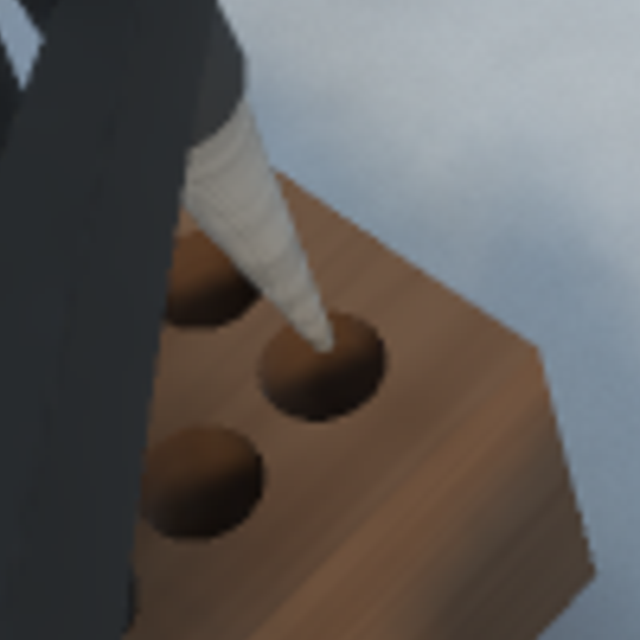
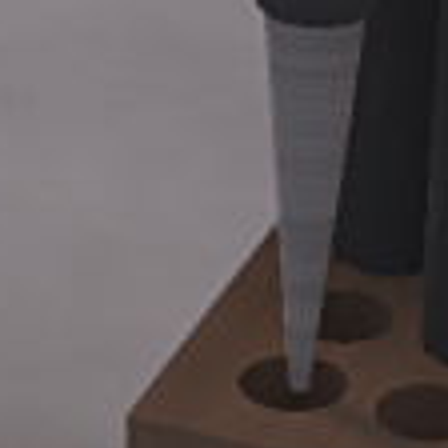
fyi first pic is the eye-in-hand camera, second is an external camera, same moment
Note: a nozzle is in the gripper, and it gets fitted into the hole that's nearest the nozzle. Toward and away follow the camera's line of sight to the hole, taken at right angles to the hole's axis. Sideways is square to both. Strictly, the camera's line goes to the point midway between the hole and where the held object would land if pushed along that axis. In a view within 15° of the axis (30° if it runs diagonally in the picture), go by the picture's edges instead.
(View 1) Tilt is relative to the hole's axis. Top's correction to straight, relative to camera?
7° away from the camera.
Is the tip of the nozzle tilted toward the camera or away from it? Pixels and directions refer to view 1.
away
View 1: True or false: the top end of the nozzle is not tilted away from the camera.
True
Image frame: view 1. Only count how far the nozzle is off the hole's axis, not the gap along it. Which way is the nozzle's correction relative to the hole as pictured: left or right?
Left
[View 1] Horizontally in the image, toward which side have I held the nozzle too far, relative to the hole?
The right.
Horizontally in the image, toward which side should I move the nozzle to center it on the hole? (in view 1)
The left.
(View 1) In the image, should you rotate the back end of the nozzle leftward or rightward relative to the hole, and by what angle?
Rightward, 6°
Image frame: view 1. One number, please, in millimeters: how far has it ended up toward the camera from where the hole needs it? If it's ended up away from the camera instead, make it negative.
-2 mm
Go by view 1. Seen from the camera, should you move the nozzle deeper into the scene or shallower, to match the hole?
Shallower
